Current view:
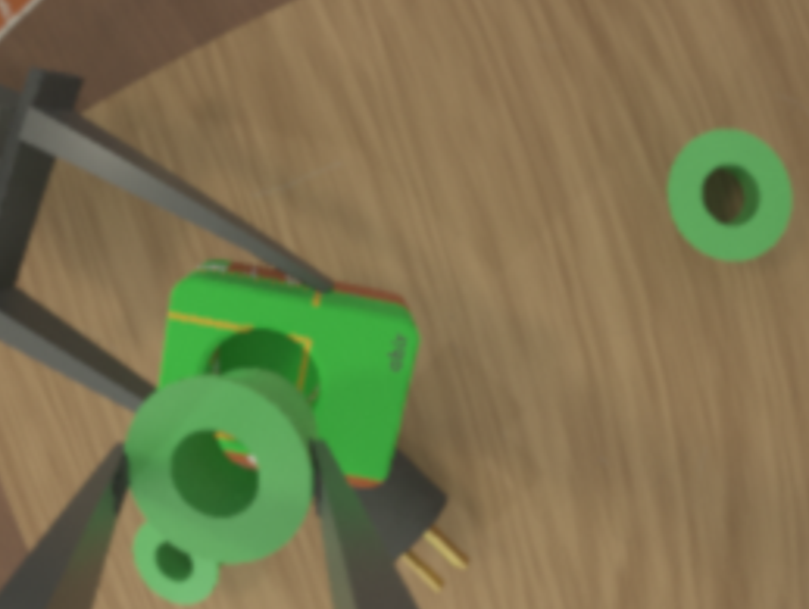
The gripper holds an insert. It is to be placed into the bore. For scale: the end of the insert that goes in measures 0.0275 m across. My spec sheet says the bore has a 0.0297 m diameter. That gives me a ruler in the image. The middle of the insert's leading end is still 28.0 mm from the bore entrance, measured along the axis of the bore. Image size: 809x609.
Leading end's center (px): (255, 430)
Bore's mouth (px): (260, 387)
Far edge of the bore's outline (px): (242, 440)
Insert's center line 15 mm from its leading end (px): (231, 455)
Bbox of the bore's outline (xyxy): [201, 329, 320, 443]
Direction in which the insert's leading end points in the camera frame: [0.30, -0.31, 0.90]
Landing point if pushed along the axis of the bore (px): (268, 391)

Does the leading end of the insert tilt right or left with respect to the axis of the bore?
Right

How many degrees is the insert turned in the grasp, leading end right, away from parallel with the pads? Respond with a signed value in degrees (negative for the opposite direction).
+18.3
